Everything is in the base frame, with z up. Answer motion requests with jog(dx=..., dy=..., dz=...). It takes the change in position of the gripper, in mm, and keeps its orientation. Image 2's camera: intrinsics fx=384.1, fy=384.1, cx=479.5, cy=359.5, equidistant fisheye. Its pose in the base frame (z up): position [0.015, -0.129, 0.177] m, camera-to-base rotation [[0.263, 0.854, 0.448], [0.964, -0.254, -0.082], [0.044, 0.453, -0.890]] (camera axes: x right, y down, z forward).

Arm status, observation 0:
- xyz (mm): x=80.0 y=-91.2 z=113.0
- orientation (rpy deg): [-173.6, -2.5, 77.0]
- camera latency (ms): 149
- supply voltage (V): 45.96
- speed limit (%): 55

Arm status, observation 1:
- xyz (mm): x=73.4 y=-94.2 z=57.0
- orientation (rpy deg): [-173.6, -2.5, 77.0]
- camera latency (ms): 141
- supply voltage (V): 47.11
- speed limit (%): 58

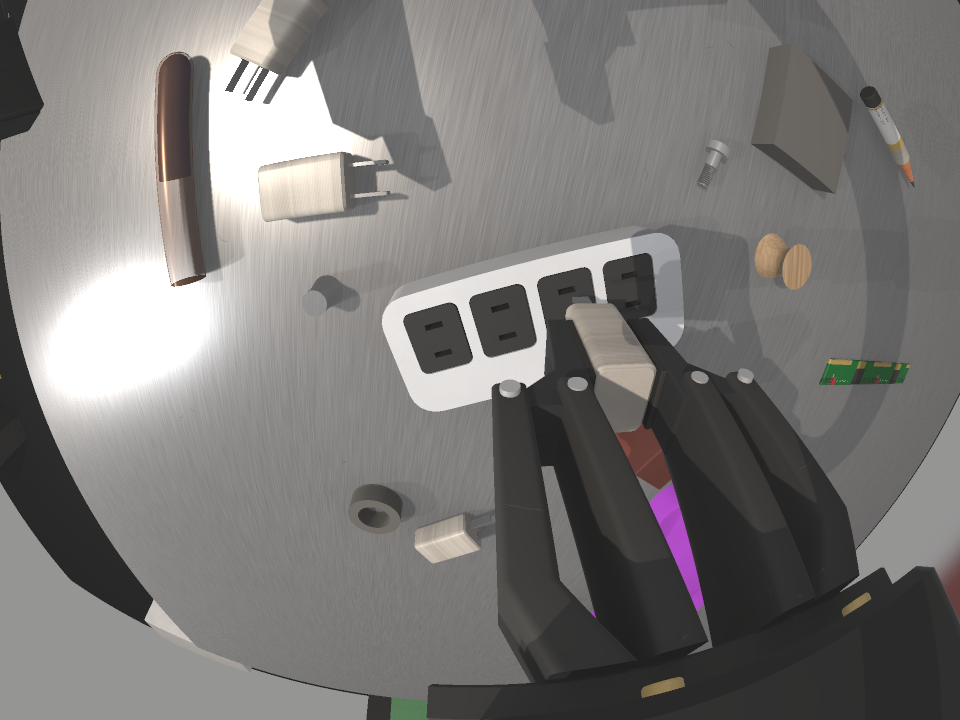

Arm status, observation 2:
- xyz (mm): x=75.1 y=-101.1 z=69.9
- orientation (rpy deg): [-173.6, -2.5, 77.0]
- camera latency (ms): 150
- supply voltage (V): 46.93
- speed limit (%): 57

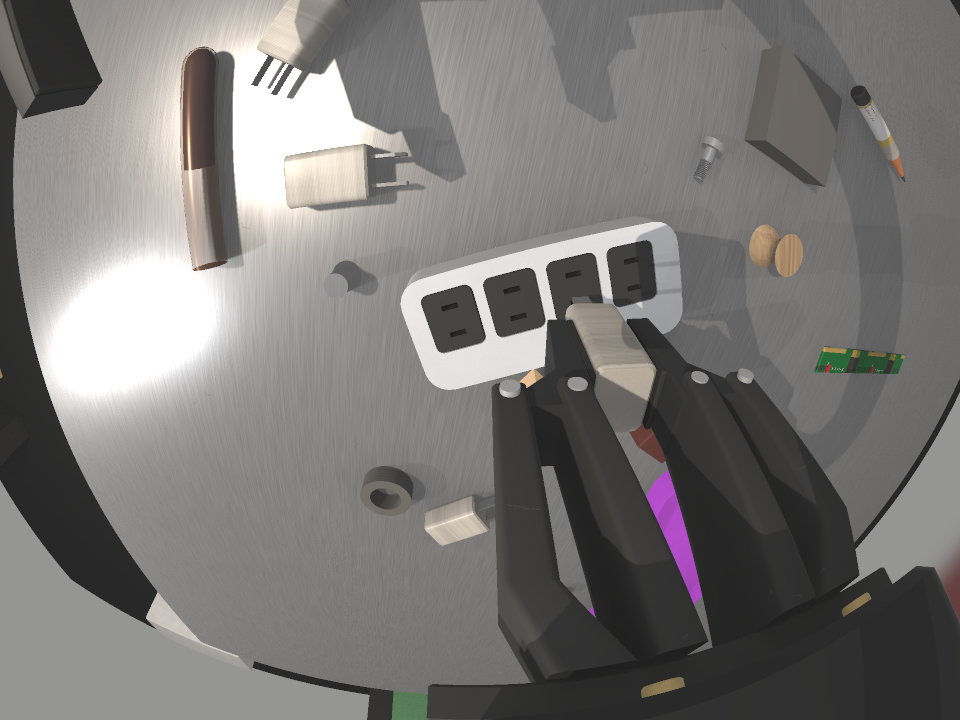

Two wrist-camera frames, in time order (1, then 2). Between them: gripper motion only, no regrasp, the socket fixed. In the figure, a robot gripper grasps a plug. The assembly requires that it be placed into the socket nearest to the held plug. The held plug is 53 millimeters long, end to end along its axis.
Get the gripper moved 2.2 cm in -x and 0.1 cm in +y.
jog(dx=-22.0, dy=1.0, dz=0.0)
